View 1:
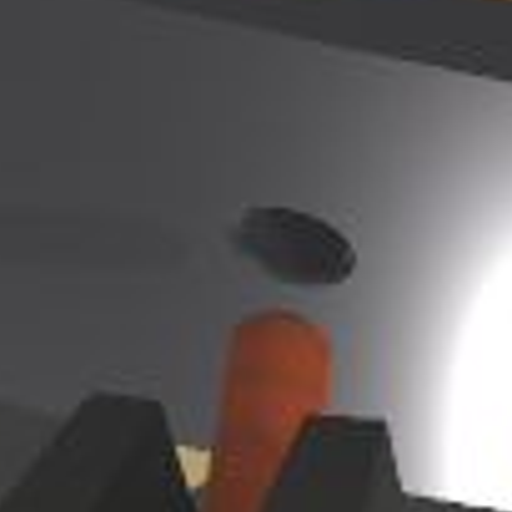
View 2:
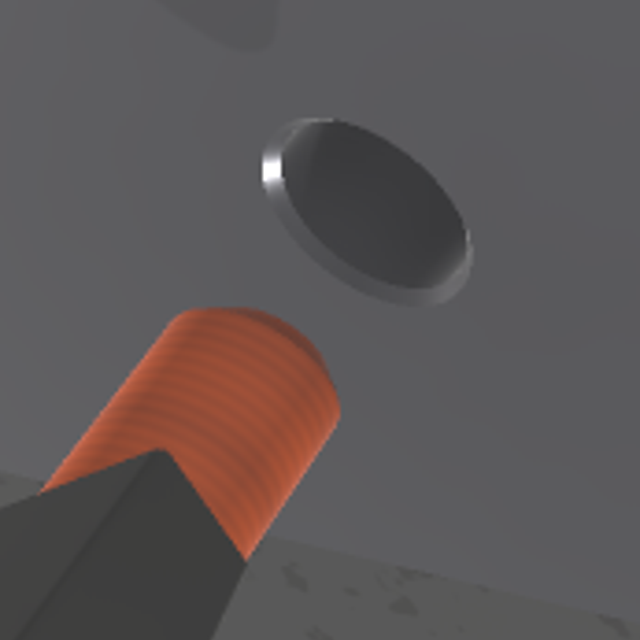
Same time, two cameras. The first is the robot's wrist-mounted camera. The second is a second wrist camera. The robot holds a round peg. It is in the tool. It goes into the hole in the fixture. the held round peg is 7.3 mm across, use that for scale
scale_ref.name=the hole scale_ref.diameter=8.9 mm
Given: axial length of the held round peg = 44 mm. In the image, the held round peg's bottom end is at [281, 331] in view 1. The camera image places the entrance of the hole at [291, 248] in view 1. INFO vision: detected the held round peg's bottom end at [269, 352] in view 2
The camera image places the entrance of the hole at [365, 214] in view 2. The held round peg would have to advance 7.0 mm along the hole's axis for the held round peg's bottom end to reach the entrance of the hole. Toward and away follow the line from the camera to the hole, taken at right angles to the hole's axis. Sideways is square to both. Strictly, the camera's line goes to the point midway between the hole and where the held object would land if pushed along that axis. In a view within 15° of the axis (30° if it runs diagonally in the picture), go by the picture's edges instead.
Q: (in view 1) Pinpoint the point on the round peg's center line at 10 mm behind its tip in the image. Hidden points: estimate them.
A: [265, 458]

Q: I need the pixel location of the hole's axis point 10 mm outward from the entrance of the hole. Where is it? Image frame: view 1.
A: [261, 367]

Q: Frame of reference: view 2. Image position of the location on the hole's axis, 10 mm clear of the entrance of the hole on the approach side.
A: [207, 392]

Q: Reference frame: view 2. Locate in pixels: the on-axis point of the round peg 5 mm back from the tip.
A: [193, 458]

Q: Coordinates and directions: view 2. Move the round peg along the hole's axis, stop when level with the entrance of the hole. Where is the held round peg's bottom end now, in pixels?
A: [375, 230]

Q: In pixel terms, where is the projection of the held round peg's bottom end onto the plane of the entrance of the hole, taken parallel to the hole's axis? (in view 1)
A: [301, 249]

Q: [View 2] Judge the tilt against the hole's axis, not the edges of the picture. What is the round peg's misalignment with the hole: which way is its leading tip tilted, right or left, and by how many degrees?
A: Left, 5 degrees

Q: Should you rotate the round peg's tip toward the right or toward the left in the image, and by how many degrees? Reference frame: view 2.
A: Toward the right, 5°

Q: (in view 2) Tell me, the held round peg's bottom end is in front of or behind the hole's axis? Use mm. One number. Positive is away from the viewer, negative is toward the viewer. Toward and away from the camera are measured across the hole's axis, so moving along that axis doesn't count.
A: 0.4

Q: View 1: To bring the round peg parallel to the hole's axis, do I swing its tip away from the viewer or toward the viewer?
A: toward

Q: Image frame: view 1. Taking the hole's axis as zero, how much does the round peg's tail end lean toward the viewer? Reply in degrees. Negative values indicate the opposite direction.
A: 3
